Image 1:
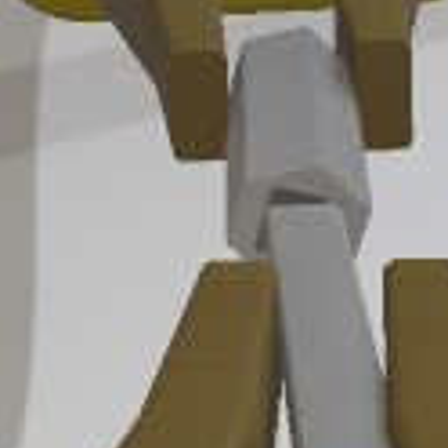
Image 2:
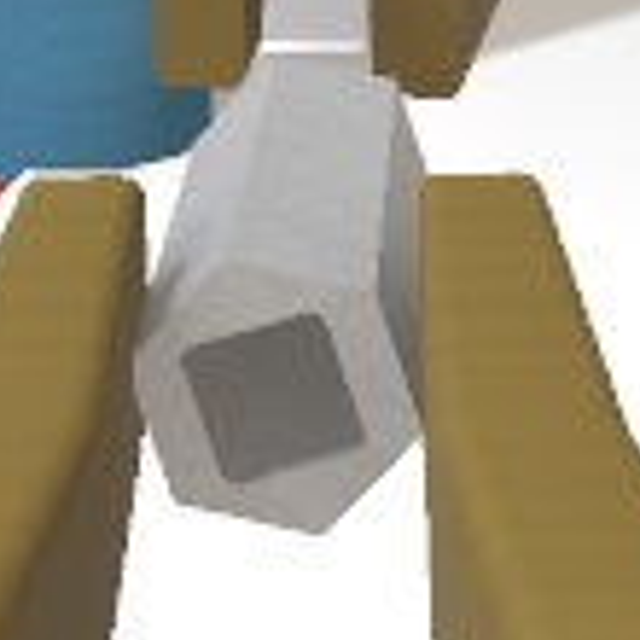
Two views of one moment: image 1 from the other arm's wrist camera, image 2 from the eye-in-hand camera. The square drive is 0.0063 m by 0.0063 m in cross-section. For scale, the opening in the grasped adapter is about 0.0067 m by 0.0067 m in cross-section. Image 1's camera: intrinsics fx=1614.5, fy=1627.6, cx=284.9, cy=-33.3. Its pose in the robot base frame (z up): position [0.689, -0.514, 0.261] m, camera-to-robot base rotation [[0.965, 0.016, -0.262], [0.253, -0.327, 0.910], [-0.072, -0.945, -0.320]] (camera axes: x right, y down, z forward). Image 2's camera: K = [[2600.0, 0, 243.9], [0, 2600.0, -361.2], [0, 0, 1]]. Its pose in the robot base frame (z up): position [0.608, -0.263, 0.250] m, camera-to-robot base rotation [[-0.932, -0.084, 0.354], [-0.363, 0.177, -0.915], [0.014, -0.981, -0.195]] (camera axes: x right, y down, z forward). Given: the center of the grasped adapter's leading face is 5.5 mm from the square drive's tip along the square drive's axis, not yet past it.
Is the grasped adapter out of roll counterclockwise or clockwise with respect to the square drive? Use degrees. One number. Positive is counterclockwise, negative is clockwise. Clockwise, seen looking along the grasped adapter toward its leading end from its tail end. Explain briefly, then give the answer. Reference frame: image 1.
Across its leading end, its midline runs from (235, 211) to (362, 241)
Matched to the square drive, that would run from (233, 229) to (364, 224)
So it's rolled about 18° counterclockwise
=> 18
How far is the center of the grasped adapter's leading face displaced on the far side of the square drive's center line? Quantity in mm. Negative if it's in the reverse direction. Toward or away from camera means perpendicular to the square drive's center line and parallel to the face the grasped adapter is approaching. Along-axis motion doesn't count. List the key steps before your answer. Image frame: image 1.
Image 1: leading end at (299, 227), square drive at (303, 236)
Image 2: leading end at (315, 164), square drive at (316, 96)
Let g be the gap along the axis, d the offset away from image 1's camera, and s the offset to the right in image 1
s ≈ -0.2 mm
In image 1 it looks 0.9 mm out along the axis: 0.43 g - 0.9 d = 0.9
In image 2 it looks 3.7 mm out along the axis: 0.41 g + 0.91 d - 0.07 s = 3.7
Solving: g = 5.4 mm, d = 1.6 mm
=> 1.6
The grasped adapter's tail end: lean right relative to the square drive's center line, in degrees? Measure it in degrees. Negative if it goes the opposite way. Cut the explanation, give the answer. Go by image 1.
3
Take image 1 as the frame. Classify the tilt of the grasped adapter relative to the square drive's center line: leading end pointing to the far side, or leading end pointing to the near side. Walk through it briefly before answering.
Leading end at (299, 227)
20 mm back along its center line: (291, 124)
If it were straight, that would be at (283, 143)
The difference has a component of 17.3 px to the near side
At about 9.38 px/mm, that's 17.3 / 9.38 = 1.8 mm
Its tail end leans asin(1.8 / 20) = 5° that way, so its leading end points to the far side
=> far side
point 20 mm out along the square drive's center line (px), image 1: (287, 148)
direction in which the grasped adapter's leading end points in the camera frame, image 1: [0.03, 0.36, -0.93]
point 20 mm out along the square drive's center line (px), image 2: (309, 263)
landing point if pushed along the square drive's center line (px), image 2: (317, 122)
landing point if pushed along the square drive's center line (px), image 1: (304, 254)
